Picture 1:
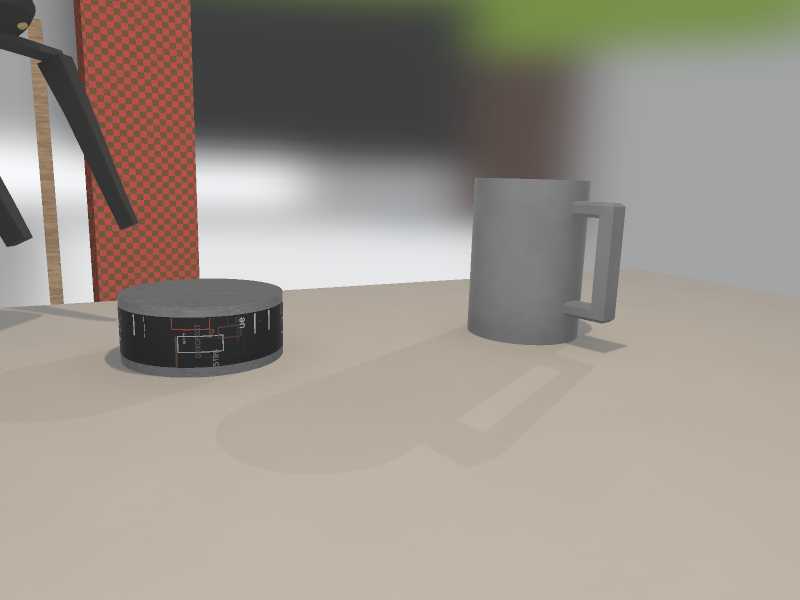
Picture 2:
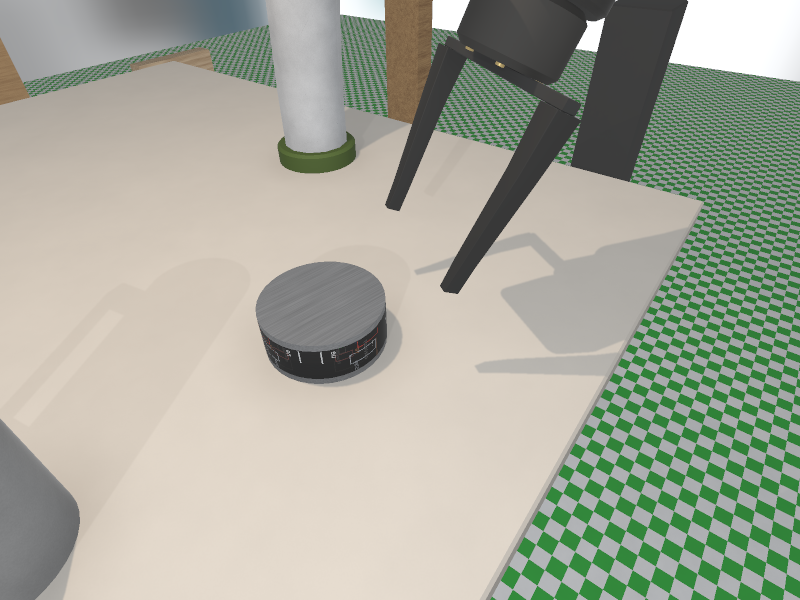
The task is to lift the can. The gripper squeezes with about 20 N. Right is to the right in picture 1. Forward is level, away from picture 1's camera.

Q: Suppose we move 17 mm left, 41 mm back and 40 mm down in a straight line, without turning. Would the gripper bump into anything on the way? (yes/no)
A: no
